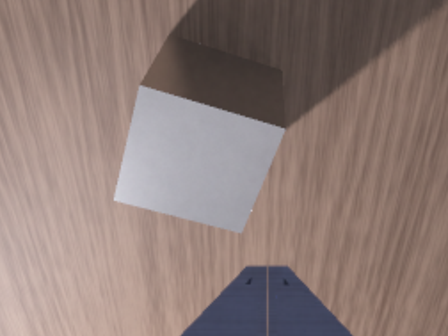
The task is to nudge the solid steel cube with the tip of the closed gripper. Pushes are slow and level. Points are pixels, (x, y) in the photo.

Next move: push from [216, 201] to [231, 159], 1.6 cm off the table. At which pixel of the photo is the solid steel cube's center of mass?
[204, 130]

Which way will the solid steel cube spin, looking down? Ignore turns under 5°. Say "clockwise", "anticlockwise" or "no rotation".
anticlockwise
